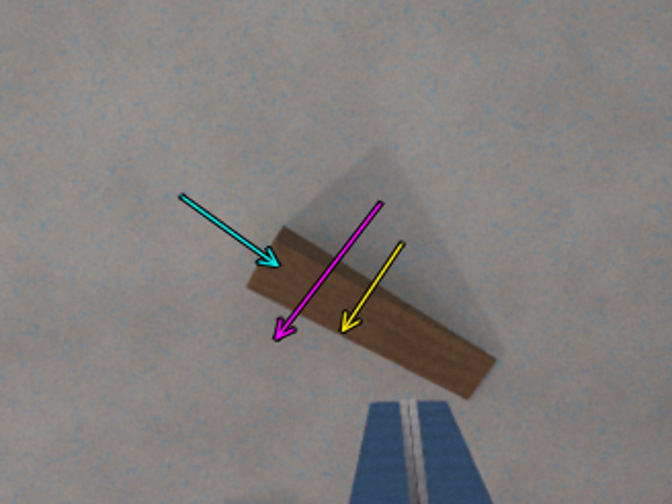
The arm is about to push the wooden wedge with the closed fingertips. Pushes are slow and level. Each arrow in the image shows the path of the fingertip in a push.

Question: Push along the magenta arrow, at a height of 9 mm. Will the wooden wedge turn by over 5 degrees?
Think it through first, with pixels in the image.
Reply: The push goes from (380, 203) to (277, 337).
In the image, it goes mostly down.
The center of mass is at (348, 302).
The push's line passes left of the center of mass.
Pushing down, left of the center of mass, turns it counterclockwise.
Answer: Yes.
